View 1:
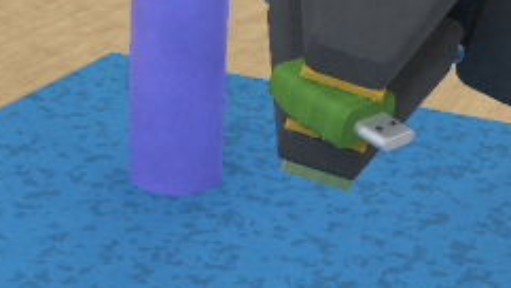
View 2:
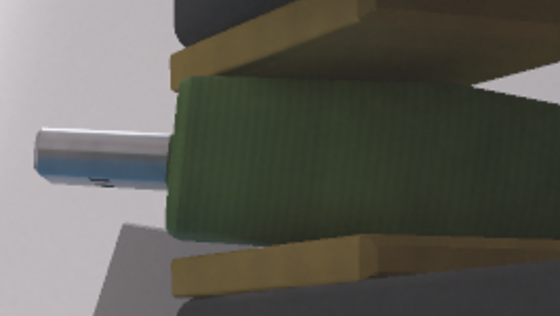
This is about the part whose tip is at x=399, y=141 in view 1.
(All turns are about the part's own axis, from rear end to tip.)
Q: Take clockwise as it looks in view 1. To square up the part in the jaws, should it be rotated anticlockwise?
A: Yes
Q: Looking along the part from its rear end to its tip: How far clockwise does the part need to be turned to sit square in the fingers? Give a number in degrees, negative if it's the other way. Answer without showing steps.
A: 3
